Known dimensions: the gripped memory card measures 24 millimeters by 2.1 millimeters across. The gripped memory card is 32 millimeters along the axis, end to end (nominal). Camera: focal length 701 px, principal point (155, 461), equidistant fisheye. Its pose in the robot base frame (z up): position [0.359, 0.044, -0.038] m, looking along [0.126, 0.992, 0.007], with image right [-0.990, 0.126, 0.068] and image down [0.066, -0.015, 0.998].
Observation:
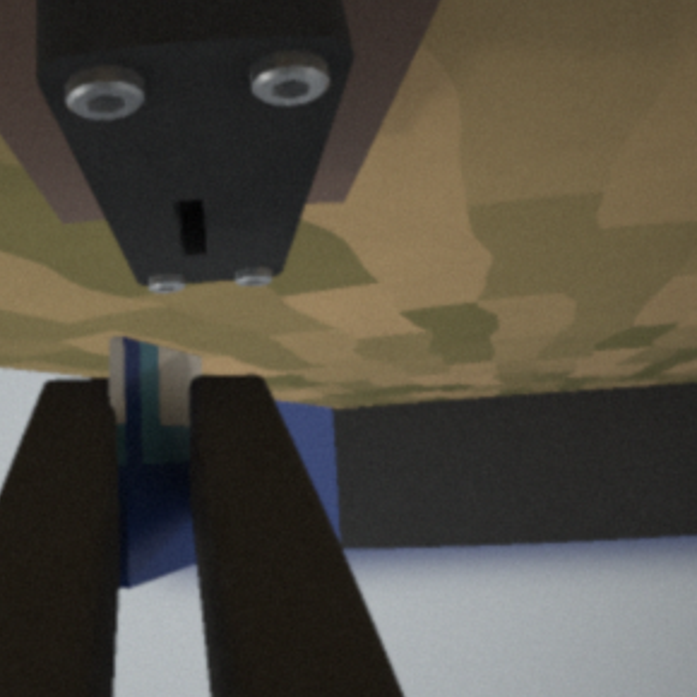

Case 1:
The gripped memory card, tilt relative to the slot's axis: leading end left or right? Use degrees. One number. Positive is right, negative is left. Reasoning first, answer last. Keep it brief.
Leading end at (160, 347)
30 mm back along its center line: (165, 559)
If it were straight, that would be at (174, 559)
The difference has a component of 9.2 px left
At about 7.08 px/mm, that's 9.2 / 7.08 = 1.3 mm
Its tail end leans asin(1.3 / 30) = 2° that way, so its leading end points right
So: 2
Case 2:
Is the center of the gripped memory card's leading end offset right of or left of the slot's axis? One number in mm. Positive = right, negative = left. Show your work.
Leading end at (160, 347), slot at (192, 231)
Gap along the axis ≈ 16.7 mm
Pushed straight in, it lands at (152, 235)
Its miss has a component of 40.8 px left
Scale that way ≈ 6.92 px/mm
Offset = 40.8 / 6.92 = 5.9 mm
So: -5.9
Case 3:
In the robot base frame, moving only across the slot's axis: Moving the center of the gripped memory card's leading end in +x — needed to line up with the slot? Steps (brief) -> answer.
Move right ≈ 5.9 mm, along [-1.00, 0.08, 0.00]
Move away from the camera ≈ -0.2 mm, along [0.08, 1.00, 0.00]
x: 5.9 × -1.0 + -0.2 × 0.08 = -5.9 mm
So: No
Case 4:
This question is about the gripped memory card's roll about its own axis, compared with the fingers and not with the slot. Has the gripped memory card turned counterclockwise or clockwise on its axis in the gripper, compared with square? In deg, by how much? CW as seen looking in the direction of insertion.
Counterclockwise, 28°
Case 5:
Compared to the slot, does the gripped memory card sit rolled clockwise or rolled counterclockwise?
Counterclockwise
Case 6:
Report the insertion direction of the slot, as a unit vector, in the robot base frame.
[0.00, 0.00, -1.00]
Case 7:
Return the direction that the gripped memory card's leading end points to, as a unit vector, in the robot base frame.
[-0.04, 0.00, -1.00]
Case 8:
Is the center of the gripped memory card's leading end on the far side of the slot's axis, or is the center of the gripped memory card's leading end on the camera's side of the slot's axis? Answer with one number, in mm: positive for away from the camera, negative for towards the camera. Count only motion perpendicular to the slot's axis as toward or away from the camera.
0.2
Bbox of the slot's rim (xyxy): [173, 199, 207, 256]
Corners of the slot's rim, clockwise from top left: (173, 202), (203, 199), (207, 255), (183, 256)
